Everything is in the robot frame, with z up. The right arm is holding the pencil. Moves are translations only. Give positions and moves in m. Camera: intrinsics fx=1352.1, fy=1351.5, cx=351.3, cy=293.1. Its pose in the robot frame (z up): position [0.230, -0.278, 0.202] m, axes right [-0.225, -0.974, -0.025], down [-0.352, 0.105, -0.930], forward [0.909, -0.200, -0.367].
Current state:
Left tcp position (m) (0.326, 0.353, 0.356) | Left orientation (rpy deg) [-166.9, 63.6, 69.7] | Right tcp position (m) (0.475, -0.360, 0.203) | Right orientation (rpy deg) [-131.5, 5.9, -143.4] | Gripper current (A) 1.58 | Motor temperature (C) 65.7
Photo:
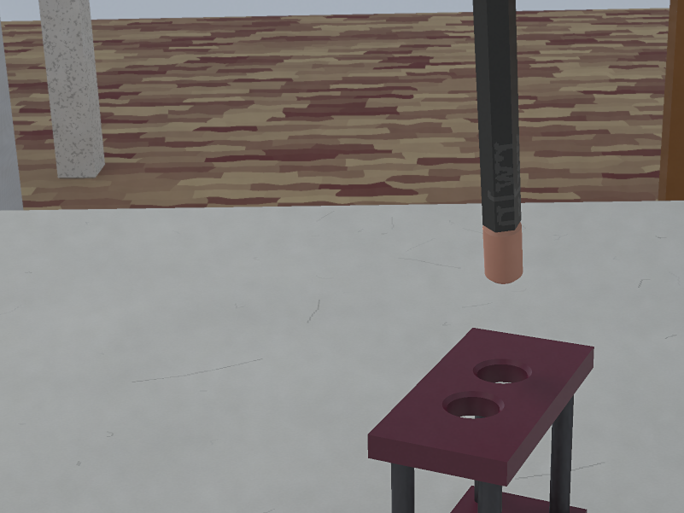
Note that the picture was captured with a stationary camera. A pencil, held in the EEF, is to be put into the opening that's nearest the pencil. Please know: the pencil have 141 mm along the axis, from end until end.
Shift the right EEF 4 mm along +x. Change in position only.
(0.004, 0.000, 0.000)
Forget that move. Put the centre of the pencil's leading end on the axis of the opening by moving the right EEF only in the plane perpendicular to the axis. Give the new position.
(0.476, -0.360, 0.203)
